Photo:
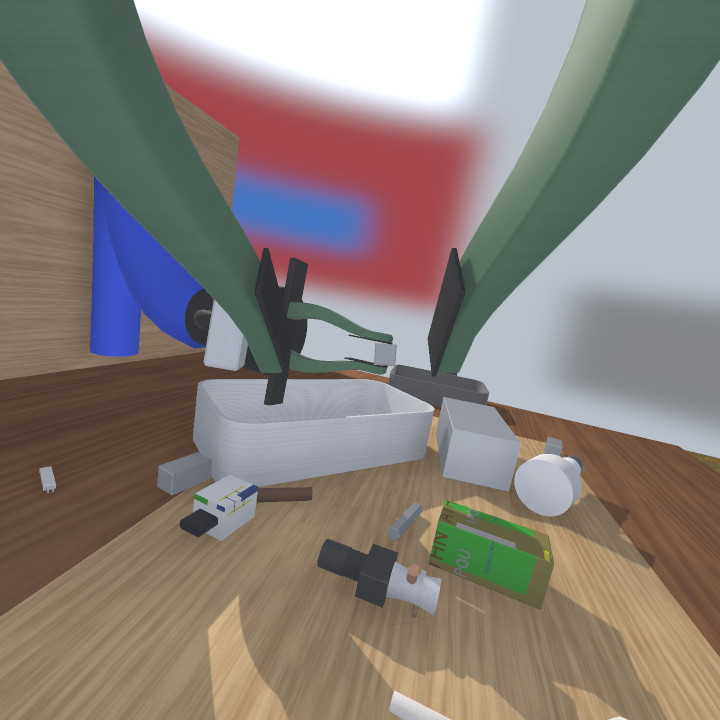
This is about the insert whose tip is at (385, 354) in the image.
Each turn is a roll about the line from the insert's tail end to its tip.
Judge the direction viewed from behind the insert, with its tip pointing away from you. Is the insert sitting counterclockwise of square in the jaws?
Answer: No
